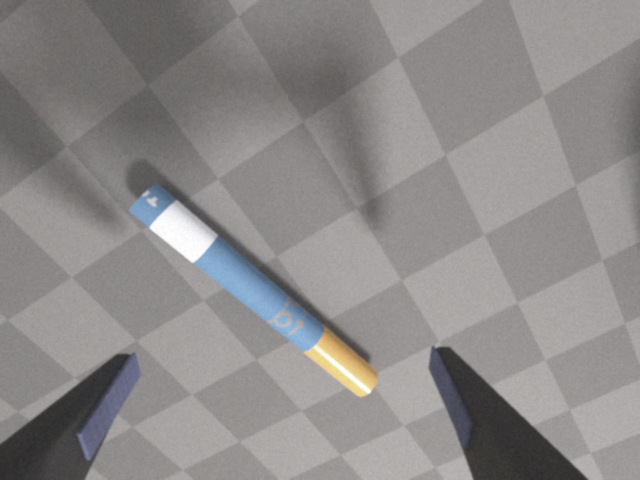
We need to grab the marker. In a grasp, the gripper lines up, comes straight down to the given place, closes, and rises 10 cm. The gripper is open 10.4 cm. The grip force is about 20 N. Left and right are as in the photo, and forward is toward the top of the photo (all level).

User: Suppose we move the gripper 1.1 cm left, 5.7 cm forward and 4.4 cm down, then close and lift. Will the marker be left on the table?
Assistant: Yes.

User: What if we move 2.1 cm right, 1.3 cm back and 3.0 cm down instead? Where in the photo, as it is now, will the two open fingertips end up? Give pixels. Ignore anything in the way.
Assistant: (222, 338) and (452, 334)

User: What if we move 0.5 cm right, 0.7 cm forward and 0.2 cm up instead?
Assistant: (147, 350) and (448, 343)

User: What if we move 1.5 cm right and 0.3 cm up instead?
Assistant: (177, 368) and (473, 361)

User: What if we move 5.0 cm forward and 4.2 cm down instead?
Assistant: (160, 195) and (412, 192)

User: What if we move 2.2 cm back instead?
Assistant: (149, 409) and (423, 402)

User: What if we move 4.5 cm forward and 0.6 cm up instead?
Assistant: (99, 256) and (453, 250)
